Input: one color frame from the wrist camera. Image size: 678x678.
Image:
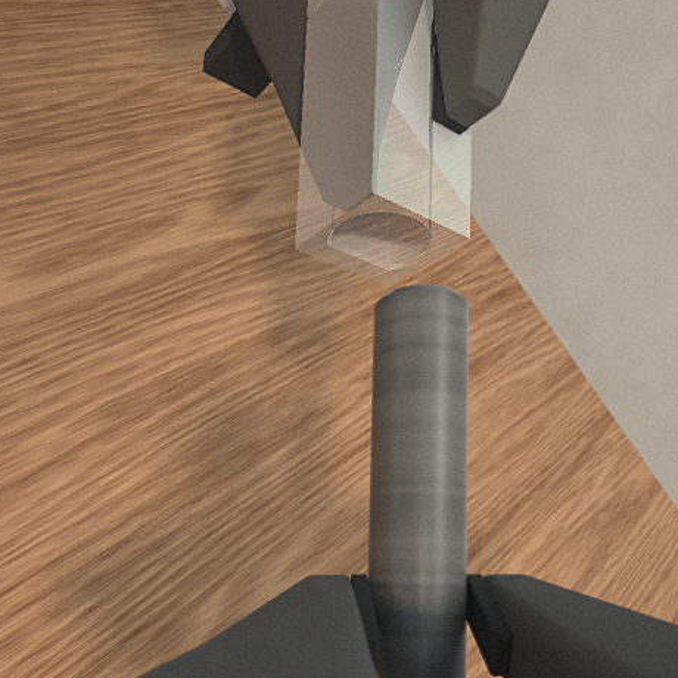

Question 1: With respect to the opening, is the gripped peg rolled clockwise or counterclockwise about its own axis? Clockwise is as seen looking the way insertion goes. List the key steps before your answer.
Across its tip, its midline runs from (385, 294) to (454, 308)
Matched to the opening, that would run from (390, 291) to (449, 311)
So it's rolled about 11° counterclockwise
Final answer: Counterclockwise
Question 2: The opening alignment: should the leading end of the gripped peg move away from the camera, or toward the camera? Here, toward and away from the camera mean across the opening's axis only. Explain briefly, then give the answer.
Tip at (420, 301), opening at (380, 244)
Gap along the axis ≈ 12.1 mm
Pushed straight in, it lands at (422, 223)
Its miss has a component of 19.5 px toward the camera
Scale that way ≈ 3.67 px/mm
Offset = 19.5 / 3.67 = 5.3 mm
Final answer: Away
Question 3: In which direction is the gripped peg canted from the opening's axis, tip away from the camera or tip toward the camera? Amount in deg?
Toward, 3°
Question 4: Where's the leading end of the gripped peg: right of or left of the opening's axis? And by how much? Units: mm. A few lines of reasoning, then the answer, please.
Tip at (420, 301), opening at (380, 244)
Gap along the axis ≈ 12.1 mm
Pushed straight in, it lands at (422, 223)
Its miss has a component of 41.5 px right
Scale that way ≈ 6.78 px/mm
Offset = 41.5 / 6.78 = 6.1 mm
Final answer: Right, 6.1 mm
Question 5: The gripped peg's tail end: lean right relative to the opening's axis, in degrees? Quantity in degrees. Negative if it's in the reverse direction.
0
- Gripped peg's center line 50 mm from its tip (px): (415, 658)
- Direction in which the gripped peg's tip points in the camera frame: [0.03, -0.99, 0.12]
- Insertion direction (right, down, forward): [0.05, -0.98, 0.17]
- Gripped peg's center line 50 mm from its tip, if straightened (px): (413, 659)
